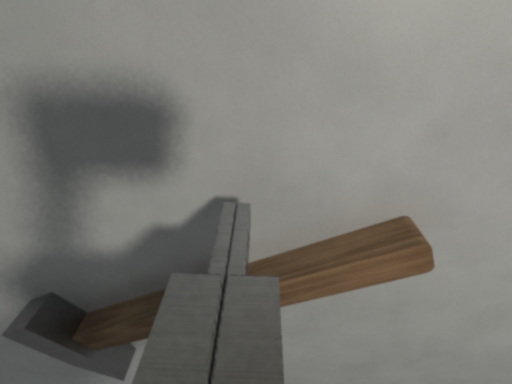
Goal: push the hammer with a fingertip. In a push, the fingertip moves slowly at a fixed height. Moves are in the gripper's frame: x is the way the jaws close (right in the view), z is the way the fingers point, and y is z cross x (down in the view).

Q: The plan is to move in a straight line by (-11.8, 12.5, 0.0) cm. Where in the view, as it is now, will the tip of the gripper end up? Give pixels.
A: (93, 329)

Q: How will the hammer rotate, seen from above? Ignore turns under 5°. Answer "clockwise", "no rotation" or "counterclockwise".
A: clockwise

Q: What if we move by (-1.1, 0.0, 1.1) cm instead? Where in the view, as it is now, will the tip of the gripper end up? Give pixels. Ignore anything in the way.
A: (219, 203)
